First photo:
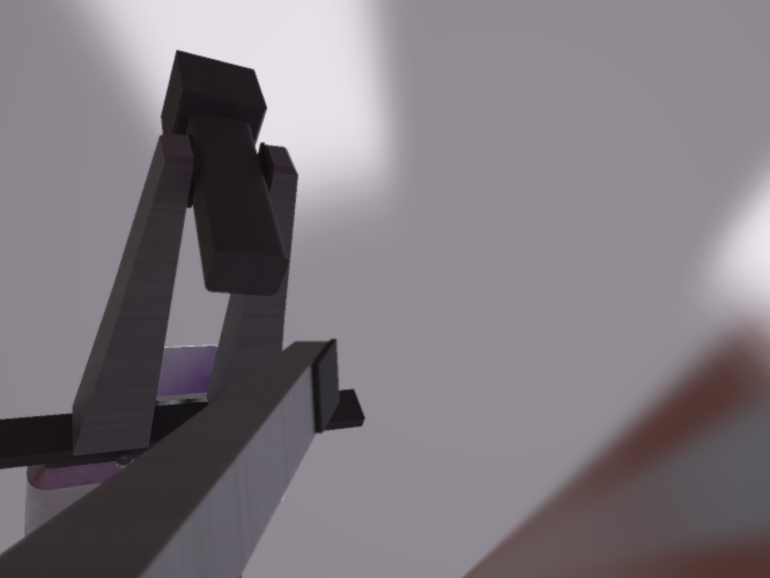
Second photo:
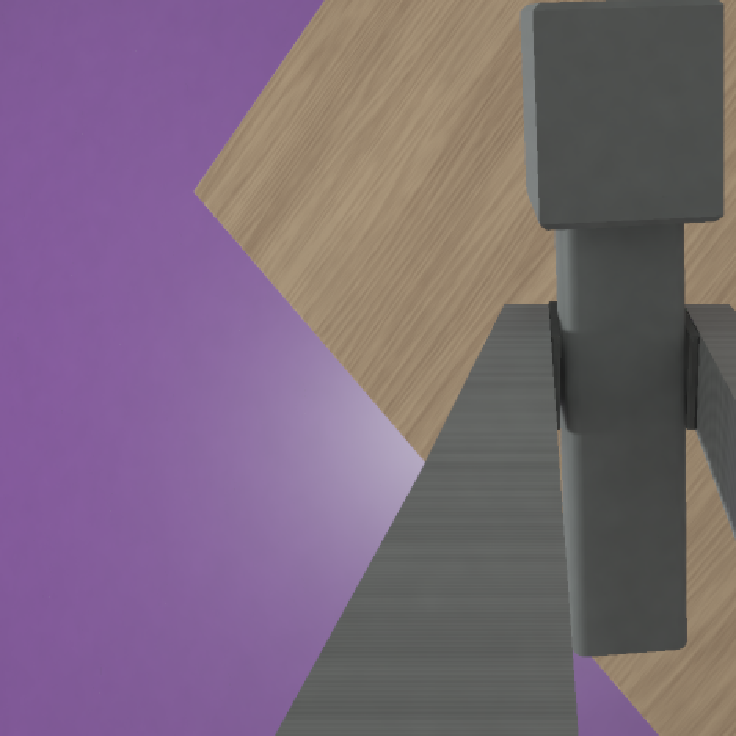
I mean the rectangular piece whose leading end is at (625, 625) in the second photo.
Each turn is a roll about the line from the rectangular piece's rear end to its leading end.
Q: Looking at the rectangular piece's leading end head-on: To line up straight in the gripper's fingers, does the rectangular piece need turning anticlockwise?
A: yes

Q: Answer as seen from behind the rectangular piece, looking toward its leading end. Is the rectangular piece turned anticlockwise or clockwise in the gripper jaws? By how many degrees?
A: anticlockwise, 4.2°
